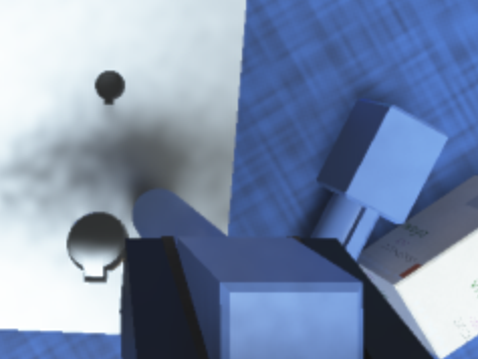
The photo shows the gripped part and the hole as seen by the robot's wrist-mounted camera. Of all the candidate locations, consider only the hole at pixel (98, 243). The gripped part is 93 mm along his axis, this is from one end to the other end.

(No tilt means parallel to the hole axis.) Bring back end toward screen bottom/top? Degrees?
Toward screen bottom, 2.8°

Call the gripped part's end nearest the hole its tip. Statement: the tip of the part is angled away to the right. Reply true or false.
true

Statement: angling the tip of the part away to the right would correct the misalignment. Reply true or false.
false

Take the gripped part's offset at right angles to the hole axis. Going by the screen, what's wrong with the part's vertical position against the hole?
It's high

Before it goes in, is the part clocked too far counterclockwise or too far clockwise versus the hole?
counterclockwise

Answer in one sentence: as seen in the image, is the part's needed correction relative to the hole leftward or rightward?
Its needed correction is leftward.
